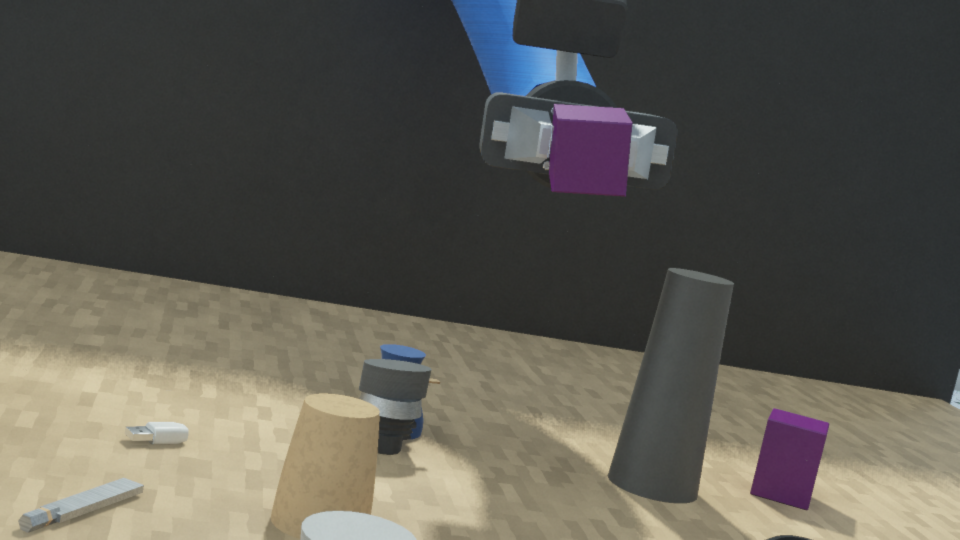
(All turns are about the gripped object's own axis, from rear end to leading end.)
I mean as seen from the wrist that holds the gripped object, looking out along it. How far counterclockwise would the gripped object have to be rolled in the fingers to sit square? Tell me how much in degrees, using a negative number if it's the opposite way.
5
